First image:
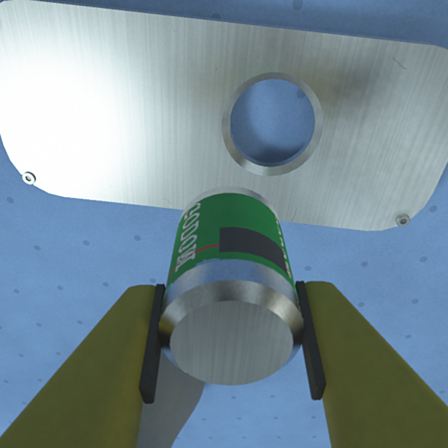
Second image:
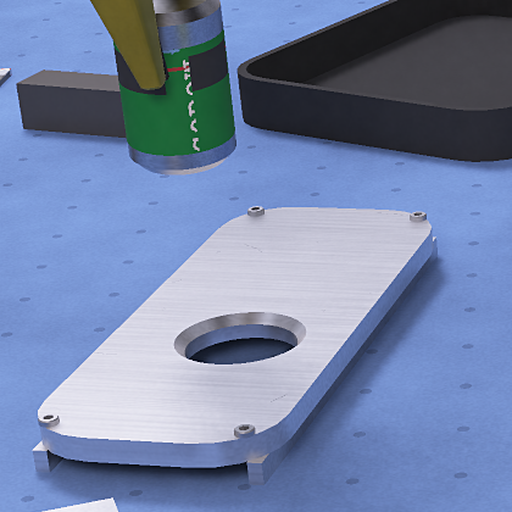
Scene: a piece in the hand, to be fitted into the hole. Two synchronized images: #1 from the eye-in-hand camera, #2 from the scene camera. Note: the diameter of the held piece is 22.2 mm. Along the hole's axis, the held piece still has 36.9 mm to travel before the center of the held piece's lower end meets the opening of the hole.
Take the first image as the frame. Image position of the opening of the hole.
[271, 128]
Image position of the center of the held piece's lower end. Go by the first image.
[229, 229]
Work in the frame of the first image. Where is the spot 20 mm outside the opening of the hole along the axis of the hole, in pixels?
[272, 156]
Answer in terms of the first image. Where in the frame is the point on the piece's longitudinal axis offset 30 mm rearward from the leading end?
[231, 324]
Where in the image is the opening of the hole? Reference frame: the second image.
[240, 337]
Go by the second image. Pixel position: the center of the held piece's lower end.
[184, 156]
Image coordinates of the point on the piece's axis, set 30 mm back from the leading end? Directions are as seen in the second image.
[166, 20]
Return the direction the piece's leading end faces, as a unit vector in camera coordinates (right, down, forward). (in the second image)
[0.03, 0.86, 0.51]
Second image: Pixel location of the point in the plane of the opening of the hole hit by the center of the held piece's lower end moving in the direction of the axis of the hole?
[205, 320]
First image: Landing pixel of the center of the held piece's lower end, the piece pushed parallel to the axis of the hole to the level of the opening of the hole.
[238, 163]
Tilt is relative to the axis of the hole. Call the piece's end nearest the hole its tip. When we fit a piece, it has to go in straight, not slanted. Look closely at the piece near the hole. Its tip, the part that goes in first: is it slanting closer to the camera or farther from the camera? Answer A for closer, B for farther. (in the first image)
B
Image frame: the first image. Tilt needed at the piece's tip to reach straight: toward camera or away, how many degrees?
Toward, 2.0°
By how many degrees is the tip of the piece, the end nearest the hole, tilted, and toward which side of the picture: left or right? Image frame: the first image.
5.0° to the left
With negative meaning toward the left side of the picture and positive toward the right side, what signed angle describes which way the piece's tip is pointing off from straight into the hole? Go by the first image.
-5.0°
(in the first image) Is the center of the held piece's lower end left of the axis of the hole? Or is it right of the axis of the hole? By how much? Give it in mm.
Left, 8.7 mm
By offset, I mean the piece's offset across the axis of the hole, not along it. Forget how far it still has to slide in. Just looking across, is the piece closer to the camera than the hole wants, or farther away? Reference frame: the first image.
farther away
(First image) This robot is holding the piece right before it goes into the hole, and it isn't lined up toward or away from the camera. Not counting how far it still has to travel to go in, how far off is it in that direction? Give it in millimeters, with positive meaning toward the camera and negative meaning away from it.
-10.5 mm
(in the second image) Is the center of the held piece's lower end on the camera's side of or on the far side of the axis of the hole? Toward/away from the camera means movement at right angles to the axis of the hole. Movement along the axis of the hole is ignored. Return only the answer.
Far side
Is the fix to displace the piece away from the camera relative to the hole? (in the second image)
No
